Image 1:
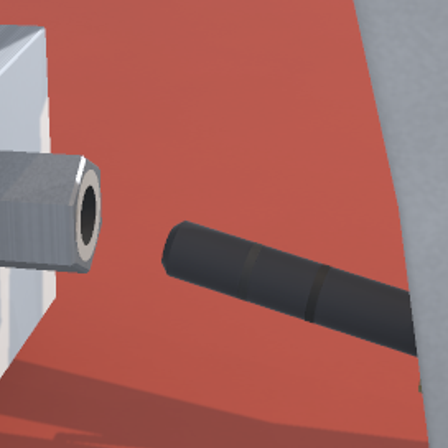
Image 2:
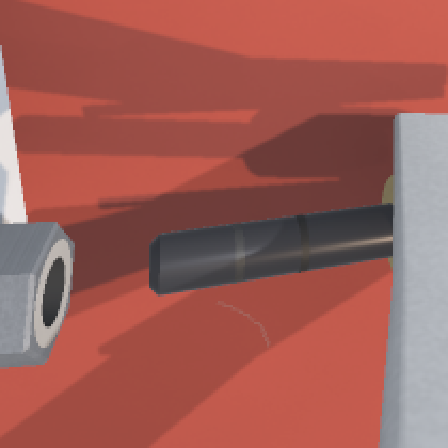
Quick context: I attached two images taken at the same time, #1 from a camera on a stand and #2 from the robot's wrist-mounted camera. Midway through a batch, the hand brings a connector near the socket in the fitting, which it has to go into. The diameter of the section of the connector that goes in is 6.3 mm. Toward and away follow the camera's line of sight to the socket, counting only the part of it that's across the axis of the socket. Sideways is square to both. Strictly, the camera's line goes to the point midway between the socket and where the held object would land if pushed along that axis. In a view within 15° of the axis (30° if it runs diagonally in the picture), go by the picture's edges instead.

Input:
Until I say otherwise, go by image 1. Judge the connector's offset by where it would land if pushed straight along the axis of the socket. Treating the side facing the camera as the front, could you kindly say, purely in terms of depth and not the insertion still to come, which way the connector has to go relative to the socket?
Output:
Toward the front
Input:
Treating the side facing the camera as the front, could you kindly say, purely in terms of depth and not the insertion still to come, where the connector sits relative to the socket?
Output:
Behind it
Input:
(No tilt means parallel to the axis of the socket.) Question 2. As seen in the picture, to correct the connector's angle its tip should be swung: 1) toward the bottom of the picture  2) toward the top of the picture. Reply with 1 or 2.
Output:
1
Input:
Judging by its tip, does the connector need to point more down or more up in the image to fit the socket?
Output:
down
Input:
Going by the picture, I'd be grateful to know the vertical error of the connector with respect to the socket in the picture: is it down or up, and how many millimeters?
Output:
Down, 3 mm
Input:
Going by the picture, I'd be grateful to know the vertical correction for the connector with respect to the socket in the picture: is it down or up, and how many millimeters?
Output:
Up, 3 mm
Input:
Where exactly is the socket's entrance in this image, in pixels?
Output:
x=87, y=215
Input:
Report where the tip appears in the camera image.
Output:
x=169, y=245
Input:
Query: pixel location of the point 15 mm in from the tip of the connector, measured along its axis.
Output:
x=300, y=287
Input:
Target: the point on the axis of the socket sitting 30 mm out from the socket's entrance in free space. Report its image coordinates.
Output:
x=363, y=234
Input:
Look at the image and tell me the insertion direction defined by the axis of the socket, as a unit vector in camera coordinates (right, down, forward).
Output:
[-0.95, -0.06, 0.30]
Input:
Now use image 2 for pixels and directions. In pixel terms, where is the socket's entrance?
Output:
x=53, y=291
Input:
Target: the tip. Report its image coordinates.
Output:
x=149, y=265
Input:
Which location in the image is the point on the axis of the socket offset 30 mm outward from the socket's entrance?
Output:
x=338, y=274
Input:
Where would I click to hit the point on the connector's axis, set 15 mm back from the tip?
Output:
x=283, y=245
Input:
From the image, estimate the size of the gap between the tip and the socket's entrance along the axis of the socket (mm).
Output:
9
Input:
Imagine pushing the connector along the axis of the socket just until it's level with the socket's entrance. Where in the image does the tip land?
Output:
x=63, y=270
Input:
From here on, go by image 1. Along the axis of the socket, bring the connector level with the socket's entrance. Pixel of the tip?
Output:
x=88, y=239
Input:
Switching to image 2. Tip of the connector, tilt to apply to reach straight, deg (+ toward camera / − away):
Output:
-12°
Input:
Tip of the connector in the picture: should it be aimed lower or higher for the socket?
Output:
higher
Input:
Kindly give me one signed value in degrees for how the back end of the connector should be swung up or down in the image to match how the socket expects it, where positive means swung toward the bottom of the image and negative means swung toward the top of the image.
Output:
+5°
